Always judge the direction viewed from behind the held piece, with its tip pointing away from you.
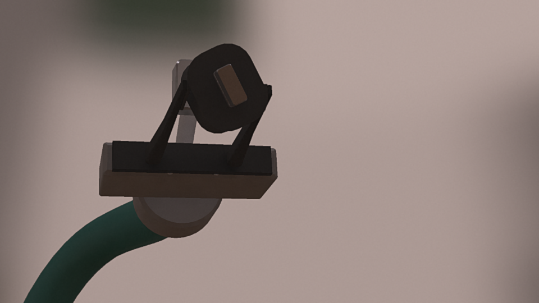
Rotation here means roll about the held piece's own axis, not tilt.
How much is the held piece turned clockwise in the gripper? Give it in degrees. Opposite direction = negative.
29
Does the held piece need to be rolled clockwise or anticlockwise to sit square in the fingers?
anticlockwise
